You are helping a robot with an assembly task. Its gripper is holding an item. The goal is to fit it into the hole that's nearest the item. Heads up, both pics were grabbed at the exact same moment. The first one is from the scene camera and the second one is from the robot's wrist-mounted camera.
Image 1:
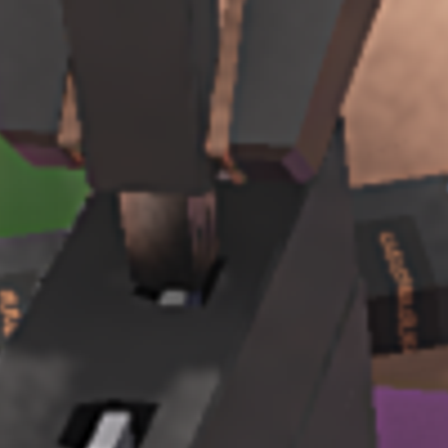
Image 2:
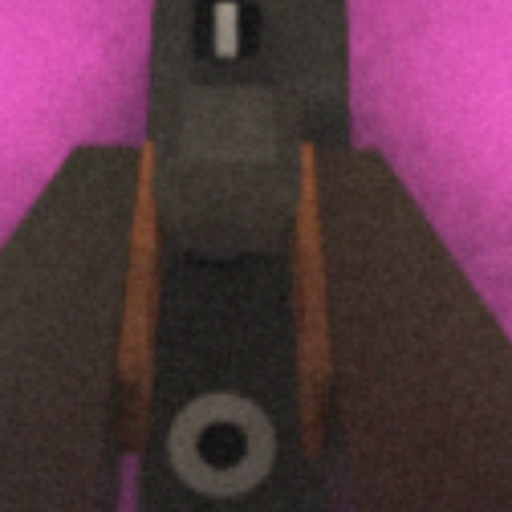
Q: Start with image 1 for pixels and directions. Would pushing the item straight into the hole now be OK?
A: Yes. It's lined up and straight, so guide it straight in.
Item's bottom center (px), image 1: (174, 269)
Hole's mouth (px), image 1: (178, 279)
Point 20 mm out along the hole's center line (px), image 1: (156, 107)
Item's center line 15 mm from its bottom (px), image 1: (158, 141)
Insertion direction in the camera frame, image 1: [0.10, 0.89, 0.45]
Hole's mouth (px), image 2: (224, 229)
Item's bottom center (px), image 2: (226, 226)
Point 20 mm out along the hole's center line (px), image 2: (224, 188)
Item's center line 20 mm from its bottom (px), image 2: (226, 184)
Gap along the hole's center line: 1.2 mm
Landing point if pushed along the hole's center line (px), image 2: (226, 228)
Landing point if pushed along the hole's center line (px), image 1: (175, 280)
